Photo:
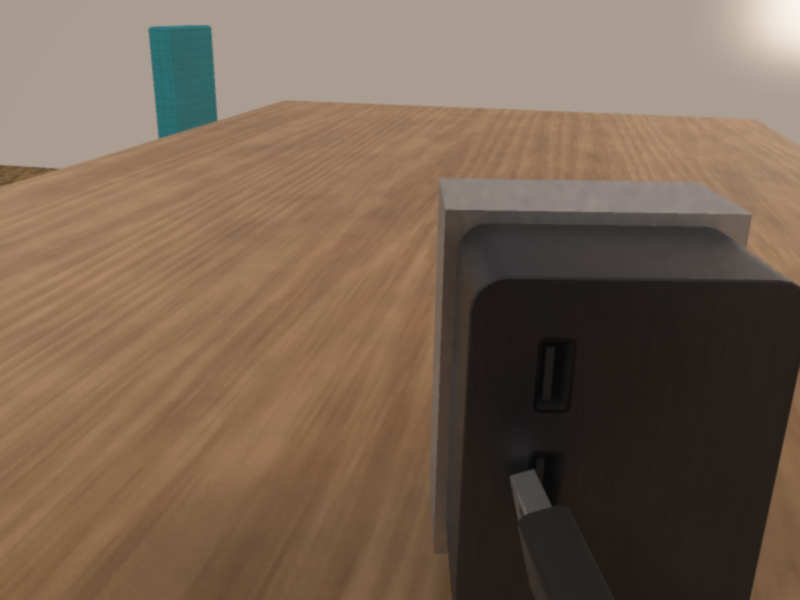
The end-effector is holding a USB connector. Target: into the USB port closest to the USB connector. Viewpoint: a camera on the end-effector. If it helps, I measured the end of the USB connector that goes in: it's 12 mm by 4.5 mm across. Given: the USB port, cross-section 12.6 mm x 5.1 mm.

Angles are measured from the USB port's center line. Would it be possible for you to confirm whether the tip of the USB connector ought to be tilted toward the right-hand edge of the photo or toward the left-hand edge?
It ought to be tilted toward the right-hand edge.
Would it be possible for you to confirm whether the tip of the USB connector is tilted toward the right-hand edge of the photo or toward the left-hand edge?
It is tilted toward the left-hand edge.
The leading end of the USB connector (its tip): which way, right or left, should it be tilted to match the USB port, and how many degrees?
Right, 7°
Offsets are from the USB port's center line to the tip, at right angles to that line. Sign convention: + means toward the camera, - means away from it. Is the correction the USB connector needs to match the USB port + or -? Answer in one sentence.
The correction is +.
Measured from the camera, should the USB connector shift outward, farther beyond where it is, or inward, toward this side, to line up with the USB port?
Inward
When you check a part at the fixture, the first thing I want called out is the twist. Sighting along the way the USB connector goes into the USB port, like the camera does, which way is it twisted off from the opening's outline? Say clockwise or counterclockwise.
counterclockwise
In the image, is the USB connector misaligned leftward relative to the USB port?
Yes
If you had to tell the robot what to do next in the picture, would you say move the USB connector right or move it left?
I'd say move it right.
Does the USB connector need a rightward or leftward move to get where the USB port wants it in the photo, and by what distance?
Rightward, 3.6 mm
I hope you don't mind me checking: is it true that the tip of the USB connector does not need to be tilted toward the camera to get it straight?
Yes
